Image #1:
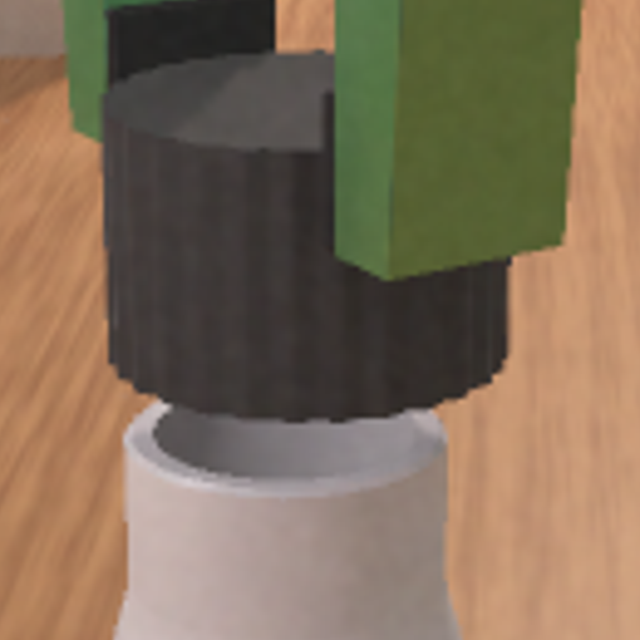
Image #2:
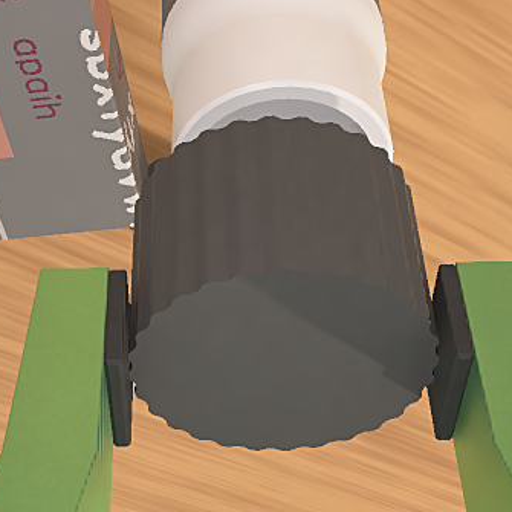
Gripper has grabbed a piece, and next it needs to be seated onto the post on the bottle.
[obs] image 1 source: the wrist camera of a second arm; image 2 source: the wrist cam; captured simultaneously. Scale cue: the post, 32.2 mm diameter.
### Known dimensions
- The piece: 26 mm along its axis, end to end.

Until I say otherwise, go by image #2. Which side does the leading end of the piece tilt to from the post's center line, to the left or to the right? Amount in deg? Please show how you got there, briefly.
Leading end at (273, 217)
20 mm back along its center line: (281, 332)
If it were straight, that would be at (281, 332)
The difference has a component of 0.2 px to the left
At about 7.77 px/mm, that's 0.2 / 7.77 = 0.0 mm
Its tail end leans asin(0.0 / 20) = 0° that way
=> 0 degrees
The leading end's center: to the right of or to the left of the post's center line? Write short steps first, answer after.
Leading end at (273, 217), post at (282, 166)
Gap along the axis ≈ 8.5 mm
Pushed straight on, it lands at (270, 174)
Its miss has a component of 13.2 px to the left
Scale that way ≈ 6.88 px/mm
Offset = 13.2 / 6.88 = 1.9 mm
=> left
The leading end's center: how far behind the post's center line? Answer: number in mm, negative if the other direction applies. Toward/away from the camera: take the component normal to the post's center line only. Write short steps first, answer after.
Image #2: leading end at (273, 217), post at (282, 166)
Image #1: leading end at (308, 351), post at (285, 429)
Let g be the gap along the axis, d the offset away from image #2's camera, and s the offset to the right in image #2
s ≈ -1.9 mm
In image #2 it looks 7.0 mm out along the axis: 0.71 g + 0.7 d + 0.01 s = 7.0
In image #1 it looks 2.3 mm across the axis (right is positive): 0.81 d - 0.58 s = 2.3
Solving: g = 8.4 mm, d = 1.5 mm
=> 1.5
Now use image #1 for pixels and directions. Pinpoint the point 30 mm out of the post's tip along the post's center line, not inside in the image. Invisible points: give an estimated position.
(282, 136)
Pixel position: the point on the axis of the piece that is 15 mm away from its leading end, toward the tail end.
(307, 204)
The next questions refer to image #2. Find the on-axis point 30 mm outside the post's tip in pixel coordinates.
(296, 334)
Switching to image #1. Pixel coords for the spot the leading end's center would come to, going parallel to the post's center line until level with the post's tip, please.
(308, 431)
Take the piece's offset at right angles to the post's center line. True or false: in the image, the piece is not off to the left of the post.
True
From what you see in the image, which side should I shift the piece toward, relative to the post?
The left
